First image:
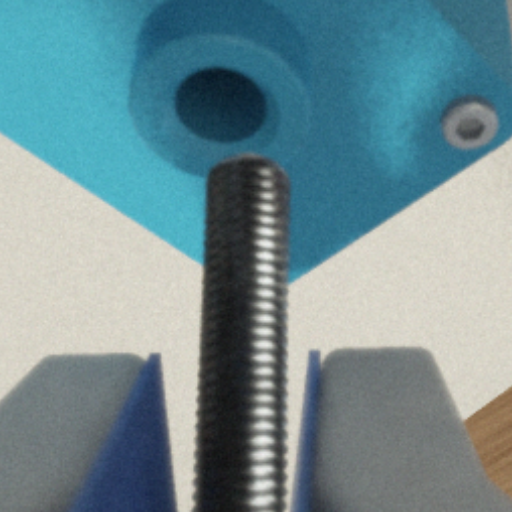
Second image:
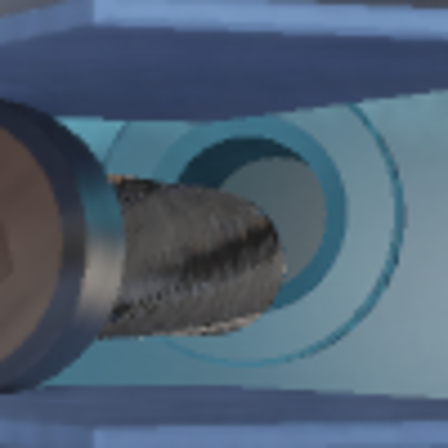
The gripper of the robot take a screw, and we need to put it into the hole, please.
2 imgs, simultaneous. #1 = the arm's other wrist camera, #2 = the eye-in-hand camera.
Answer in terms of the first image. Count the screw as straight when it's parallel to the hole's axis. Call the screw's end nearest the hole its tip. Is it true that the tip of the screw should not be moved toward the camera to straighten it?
Yes
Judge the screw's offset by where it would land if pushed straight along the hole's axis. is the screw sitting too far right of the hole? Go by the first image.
yes
